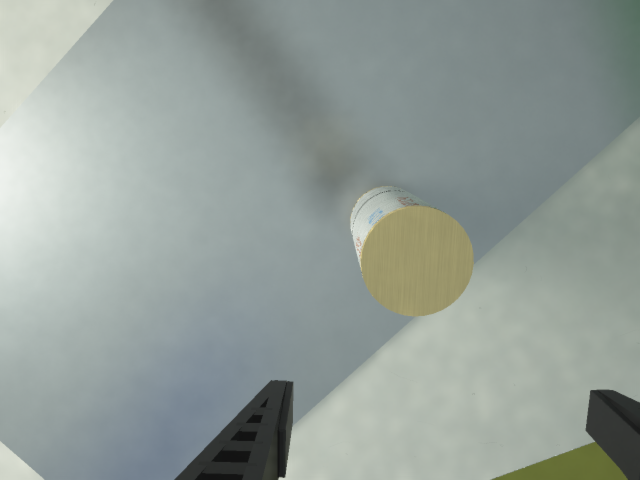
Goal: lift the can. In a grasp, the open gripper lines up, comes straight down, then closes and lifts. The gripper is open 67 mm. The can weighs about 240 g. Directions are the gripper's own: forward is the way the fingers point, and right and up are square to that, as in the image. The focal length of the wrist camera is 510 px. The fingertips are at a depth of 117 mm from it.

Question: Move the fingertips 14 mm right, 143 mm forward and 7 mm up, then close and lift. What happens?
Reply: It's held firmly, and lifts cleanly.
